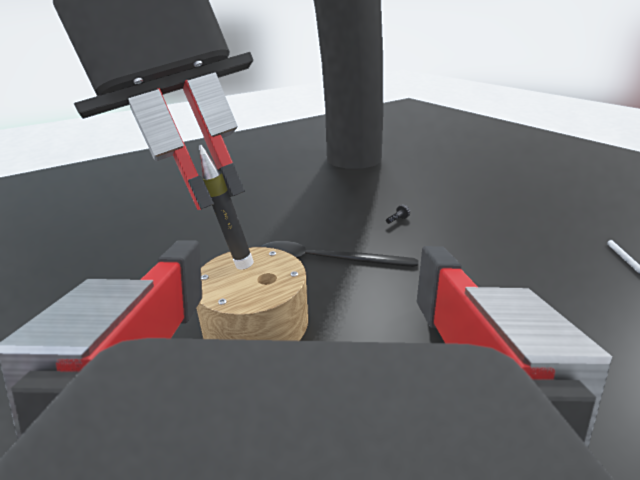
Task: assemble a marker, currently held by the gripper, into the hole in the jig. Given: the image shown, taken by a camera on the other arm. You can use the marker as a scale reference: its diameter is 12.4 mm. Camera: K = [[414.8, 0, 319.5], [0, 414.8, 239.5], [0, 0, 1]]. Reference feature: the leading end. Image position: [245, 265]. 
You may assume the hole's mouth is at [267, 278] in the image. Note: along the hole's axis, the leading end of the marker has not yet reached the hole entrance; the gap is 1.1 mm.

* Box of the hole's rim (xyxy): [257, 273, 276, 284]
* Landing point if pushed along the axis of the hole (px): [245, 266]
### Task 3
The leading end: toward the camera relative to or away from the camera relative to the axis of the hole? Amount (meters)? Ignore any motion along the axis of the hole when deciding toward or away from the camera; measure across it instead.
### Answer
Away, 0.018 m
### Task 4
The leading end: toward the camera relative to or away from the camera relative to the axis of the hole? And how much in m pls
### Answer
Away, 0.018 m
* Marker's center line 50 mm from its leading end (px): [220, 200]
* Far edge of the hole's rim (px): [266, 273]
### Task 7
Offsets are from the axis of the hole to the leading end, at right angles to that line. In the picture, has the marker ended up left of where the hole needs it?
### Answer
Yes
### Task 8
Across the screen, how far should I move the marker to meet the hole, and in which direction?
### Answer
13 mm to the right
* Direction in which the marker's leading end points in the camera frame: [0.21, 0.84, 0.51]
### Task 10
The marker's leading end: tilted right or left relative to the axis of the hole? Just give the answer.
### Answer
Right
